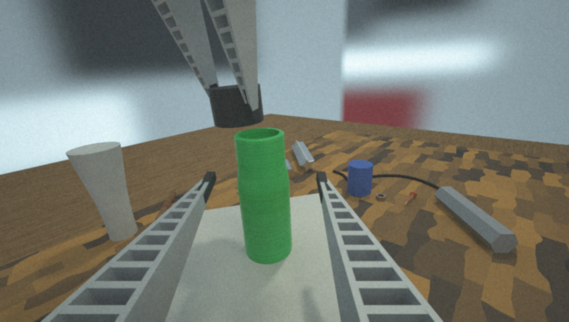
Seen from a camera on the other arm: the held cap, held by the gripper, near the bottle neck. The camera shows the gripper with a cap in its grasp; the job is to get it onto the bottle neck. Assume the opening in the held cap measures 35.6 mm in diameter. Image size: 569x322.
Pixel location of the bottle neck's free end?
(259, 133)

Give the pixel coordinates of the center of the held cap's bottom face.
(239, 121)

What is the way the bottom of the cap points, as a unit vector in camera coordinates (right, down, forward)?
[0.08, 0.92, 0.37]

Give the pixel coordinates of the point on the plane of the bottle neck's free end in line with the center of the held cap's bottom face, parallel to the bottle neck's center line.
(240, 125)

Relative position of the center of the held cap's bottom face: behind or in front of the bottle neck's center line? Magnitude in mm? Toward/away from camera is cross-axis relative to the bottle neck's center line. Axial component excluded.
Can't tell exactly from this view: probably between 30.0 mm behind and 42.0 mm behind. I'd look again from closer, or from another side.
